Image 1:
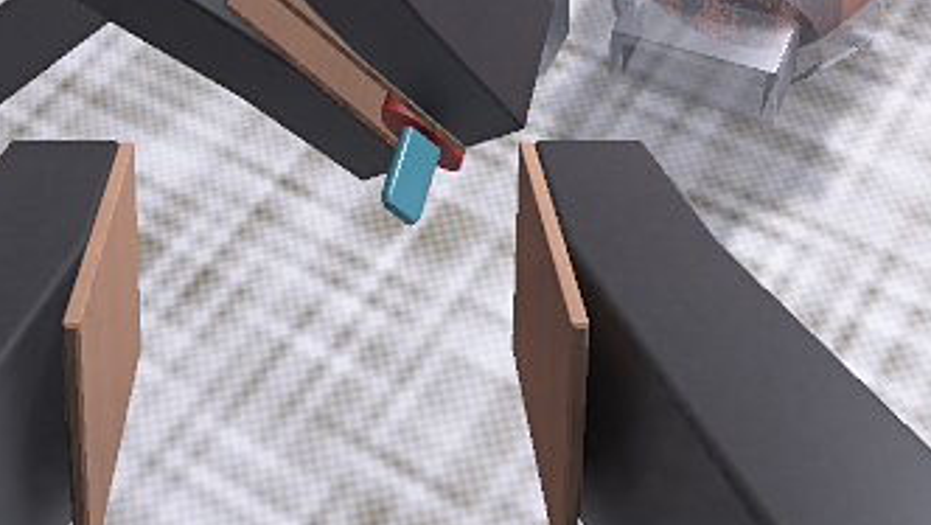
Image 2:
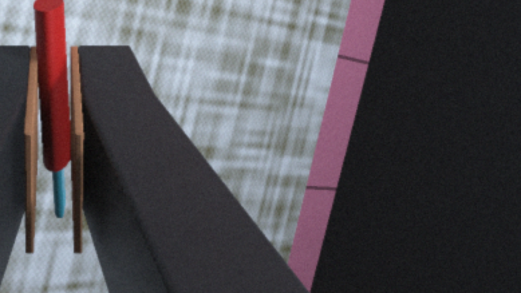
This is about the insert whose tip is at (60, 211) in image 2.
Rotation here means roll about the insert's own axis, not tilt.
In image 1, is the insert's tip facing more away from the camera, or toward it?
toward
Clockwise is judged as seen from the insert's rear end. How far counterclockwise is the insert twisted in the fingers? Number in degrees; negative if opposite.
-6
